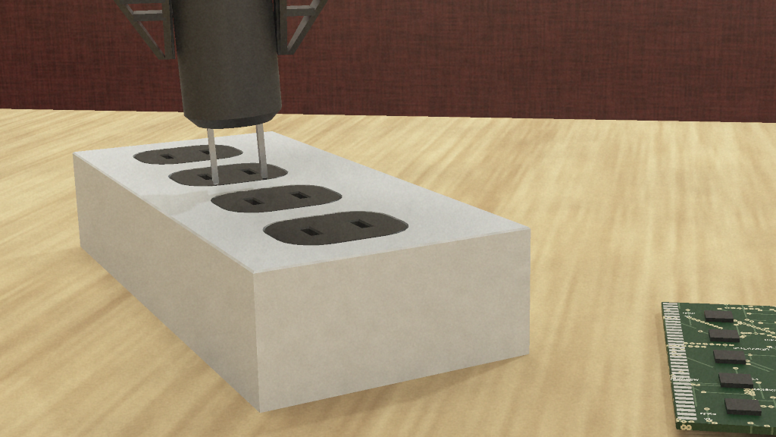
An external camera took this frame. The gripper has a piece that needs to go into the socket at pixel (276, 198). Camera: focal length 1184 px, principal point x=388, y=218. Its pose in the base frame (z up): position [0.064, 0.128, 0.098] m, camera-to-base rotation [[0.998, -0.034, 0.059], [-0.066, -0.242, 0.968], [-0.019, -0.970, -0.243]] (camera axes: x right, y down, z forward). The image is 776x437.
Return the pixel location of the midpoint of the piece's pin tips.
x=240, y=179

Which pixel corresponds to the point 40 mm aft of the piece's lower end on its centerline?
x=224, y=26

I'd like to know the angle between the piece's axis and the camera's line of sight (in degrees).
78°

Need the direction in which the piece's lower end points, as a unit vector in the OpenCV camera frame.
[0.07, 0.96, 0.26]

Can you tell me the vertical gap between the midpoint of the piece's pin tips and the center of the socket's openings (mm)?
3 mm

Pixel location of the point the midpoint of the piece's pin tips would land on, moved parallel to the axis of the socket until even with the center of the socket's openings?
x=240, y=189

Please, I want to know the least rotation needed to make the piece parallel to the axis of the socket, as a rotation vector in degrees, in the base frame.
[-1, 3, 0]

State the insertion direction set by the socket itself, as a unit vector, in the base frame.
[0.00, 0.00, -1.00]

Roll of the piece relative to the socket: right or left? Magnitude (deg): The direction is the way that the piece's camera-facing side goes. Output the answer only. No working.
left, 17°

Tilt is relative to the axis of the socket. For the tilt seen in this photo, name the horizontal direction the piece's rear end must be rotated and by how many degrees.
Right, 3°

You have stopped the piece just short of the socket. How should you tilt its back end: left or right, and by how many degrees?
Right, 3°

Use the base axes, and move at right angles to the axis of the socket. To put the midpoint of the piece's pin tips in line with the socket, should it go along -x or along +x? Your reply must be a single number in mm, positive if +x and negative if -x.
10

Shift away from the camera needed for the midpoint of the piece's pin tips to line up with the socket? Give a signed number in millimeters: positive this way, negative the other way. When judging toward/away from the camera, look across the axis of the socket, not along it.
-12

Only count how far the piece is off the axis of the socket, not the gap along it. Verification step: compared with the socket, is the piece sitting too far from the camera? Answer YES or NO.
YES

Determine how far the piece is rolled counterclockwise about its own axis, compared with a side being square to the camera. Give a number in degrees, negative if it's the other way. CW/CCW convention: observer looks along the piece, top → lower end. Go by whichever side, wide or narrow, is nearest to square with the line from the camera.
3

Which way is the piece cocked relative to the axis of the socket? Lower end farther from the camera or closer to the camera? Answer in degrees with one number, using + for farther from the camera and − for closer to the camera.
1

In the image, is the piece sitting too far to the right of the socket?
No

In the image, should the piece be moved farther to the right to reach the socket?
Yes
